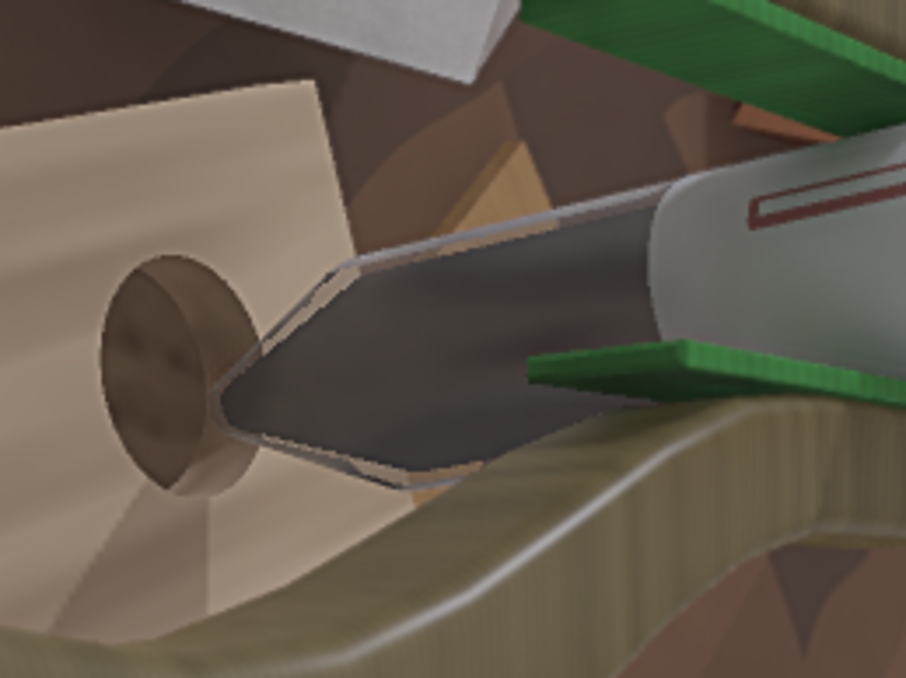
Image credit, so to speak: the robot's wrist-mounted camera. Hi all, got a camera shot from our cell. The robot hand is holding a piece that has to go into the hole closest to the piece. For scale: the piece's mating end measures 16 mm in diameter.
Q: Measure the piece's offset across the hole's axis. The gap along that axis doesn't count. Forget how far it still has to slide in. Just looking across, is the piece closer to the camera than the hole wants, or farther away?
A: farther away

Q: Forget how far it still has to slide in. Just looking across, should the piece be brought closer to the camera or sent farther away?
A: closer

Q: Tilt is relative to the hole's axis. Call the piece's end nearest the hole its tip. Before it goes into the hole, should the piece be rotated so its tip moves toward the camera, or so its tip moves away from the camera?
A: It should be rotated so its tip moves toward the camera.

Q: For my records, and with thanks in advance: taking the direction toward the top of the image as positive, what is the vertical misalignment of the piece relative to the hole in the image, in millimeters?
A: -2.3 mm

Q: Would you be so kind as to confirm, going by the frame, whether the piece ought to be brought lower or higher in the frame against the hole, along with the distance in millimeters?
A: Higher, 2.3 mm

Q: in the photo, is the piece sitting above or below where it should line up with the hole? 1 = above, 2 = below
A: 2

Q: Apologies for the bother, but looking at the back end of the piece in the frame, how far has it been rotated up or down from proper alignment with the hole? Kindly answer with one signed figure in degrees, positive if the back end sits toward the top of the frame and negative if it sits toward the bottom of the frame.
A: +6.5°
